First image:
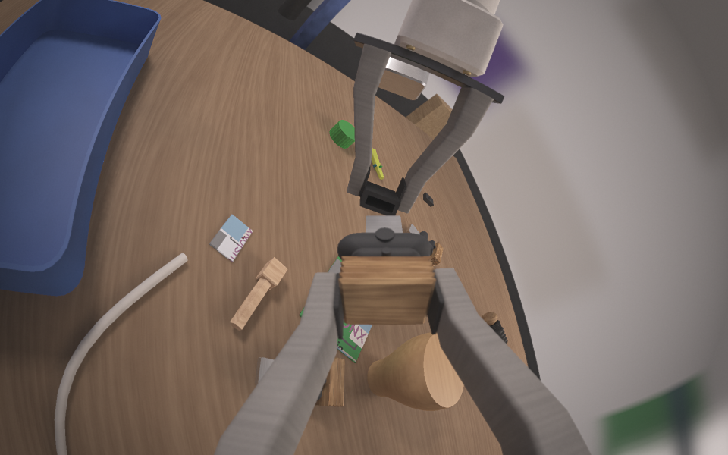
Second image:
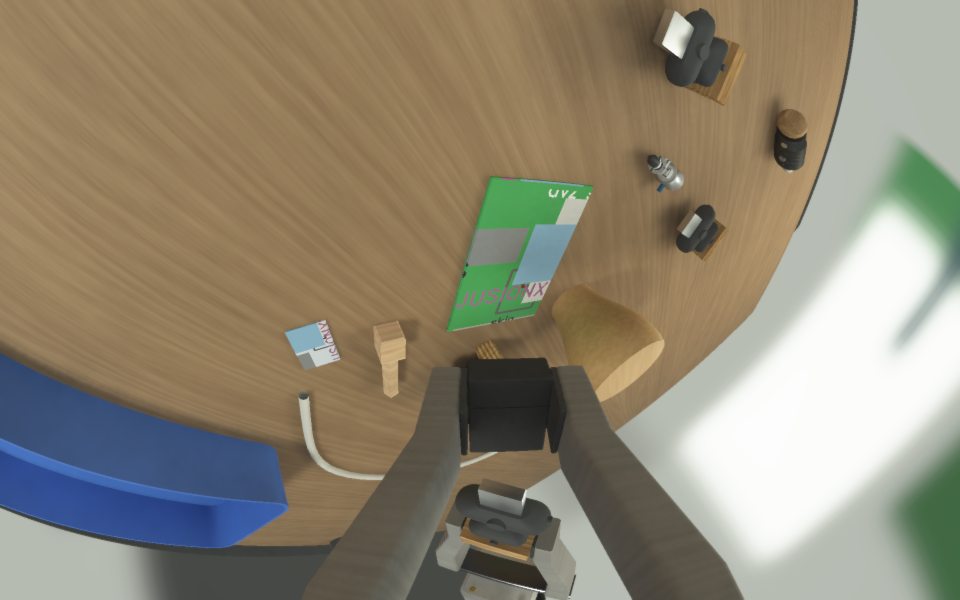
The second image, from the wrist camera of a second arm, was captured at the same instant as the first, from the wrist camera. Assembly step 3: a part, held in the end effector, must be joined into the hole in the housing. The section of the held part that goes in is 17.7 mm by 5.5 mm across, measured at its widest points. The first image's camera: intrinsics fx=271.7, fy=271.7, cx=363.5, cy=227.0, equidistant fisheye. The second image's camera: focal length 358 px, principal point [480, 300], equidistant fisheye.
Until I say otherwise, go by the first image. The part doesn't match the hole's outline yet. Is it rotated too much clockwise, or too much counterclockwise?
It's rotated too much counterclockwise.
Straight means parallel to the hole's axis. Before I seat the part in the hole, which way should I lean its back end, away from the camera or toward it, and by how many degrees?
Toward the camera, by 14.2 degrees.
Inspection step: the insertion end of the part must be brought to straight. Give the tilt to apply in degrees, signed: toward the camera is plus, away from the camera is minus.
-14.2°
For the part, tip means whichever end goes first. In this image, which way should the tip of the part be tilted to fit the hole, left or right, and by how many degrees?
Left, 5.0 degrees
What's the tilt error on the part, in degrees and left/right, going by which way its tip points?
5.0° right
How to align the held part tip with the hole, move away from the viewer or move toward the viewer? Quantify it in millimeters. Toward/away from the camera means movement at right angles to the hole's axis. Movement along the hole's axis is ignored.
0.0 mm
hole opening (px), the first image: [380, 204]
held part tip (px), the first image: [383, 219]
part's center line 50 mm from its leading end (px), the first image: [385, 294]
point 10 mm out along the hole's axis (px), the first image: [381, 209]
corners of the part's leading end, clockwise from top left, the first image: [367, 215], [399, 215], [398, 223], [367, 223]
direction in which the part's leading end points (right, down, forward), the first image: [0.03, -0.60, 0.80]
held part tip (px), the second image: [502, 489]
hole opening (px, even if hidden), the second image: [505, 439]
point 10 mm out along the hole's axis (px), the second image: [504, 459]
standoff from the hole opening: 28.0 mm
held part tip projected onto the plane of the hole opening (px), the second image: [505, 439]
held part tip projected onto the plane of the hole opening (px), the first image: [380, 204]
